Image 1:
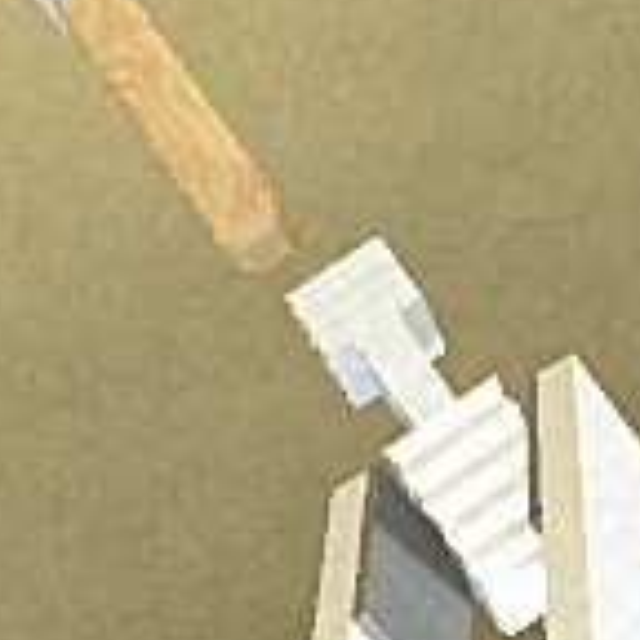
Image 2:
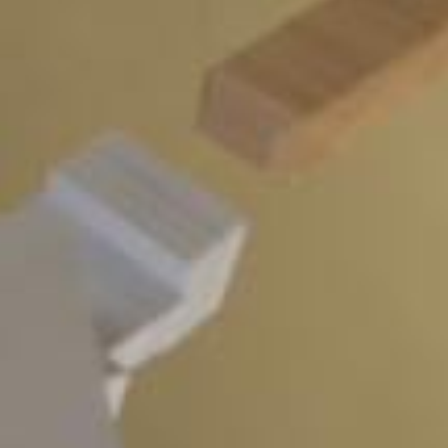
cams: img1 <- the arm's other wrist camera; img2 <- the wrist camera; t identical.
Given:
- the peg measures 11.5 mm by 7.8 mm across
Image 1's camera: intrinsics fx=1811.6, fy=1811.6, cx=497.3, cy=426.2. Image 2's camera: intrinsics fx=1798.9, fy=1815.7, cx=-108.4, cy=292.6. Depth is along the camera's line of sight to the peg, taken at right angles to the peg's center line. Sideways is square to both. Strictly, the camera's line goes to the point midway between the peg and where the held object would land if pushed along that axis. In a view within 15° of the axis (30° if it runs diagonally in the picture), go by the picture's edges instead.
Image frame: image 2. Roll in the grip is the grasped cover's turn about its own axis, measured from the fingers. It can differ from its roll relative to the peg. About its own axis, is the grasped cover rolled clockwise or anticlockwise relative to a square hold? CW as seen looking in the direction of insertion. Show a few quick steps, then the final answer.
Across its leading end, its midline runs from x=101, y=171 to x=234, y=266
Square in the fingers, that would run from x=99, y=194 to x=237, y=242
So it's rolled about 20° clockwise
So: clockwise
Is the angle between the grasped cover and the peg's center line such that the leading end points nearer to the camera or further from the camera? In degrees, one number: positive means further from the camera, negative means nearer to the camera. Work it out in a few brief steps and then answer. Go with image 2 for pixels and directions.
Leading end at x=166, y=218
10 mm back along its center line: x=97, y=270
If it were straight, that would be at x=92, y=267
The difference has a component of 2.0 px nearer to the camera
At about 6.87 px/mm, that's 2.0 / 6.87 = 0.3 mm
Its rear end leans asin(0.3 / 10) = 2° that way, so its leading end points further from the camera
So: 2
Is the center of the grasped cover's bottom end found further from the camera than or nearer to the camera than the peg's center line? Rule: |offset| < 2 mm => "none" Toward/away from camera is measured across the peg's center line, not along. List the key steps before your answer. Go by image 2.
Image 2: leading end at x=166, y=218, peg at x=236, y=133
Image 1: leading end at x=345, y=294, peg at x=269, y=250
Let g be the gap along the axis, d the offset away from image 2's camera, and s the offset downward in image 2
s ≈ 2.9 mm
In image 2 it looks 9.3 mm out along the axis: 0.74 g + 0.68 d - 0.01 s = 9.3
In image 1 it looks 4.0 mm across the axis (right is positive): 0.86 d + 0.51 s = 4.0
Solving: g = 9.9 mm, d = 2.9 mm
So: further
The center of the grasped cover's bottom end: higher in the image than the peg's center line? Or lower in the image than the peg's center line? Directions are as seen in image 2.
lower
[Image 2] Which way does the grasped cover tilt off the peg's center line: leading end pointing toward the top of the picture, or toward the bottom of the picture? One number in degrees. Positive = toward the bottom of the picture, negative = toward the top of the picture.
-2
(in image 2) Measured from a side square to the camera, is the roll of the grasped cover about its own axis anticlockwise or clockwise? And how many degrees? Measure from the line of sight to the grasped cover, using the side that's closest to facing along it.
anticlockwise, 25 degrees
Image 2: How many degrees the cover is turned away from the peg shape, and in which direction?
6° clockwise
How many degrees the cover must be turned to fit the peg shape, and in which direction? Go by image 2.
6° counterclockwise
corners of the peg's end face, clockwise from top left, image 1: x=239, y=250, x=275, y=224, x=298, y=249, x=263, y=274
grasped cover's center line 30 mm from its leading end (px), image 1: x=498, y=509
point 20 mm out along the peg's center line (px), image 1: x=367, y=389
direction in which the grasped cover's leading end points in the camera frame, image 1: [-0.55, -0.76, 0.34]
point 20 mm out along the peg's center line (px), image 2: x=90, y=229
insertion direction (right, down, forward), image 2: [0.73, -0.45, 0.51]
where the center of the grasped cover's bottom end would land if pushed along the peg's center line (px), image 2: x=235, y=171
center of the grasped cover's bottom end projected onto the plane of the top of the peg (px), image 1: x=297, y=226
